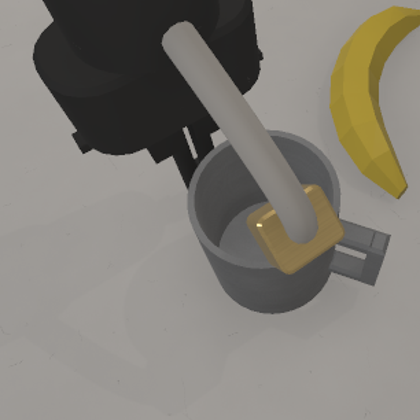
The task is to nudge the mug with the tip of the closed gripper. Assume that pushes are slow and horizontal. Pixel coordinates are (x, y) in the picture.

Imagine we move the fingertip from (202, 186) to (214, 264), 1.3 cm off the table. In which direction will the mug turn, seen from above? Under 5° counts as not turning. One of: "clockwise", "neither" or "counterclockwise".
counterclockwise
